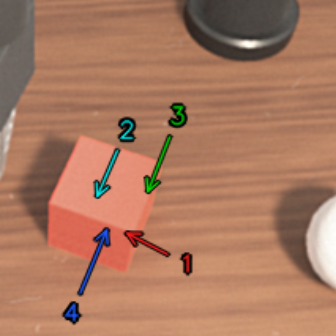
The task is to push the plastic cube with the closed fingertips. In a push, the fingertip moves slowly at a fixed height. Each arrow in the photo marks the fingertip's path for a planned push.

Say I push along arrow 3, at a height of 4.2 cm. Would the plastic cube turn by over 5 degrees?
Yes
